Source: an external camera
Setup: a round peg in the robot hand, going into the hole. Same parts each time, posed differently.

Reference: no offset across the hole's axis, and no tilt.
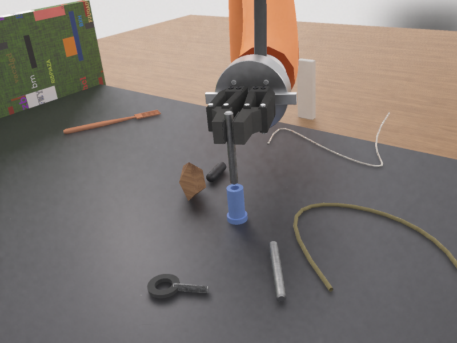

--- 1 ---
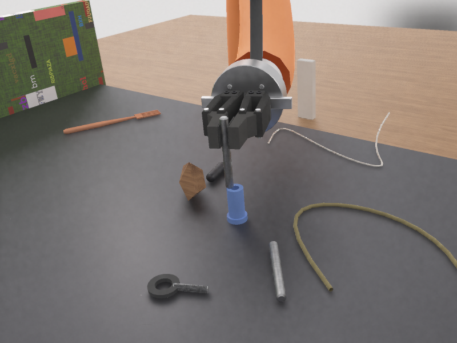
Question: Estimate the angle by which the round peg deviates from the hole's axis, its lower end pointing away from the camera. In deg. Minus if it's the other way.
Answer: 0
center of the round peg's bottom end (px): (229, 187)
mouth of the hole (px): (234, 187)
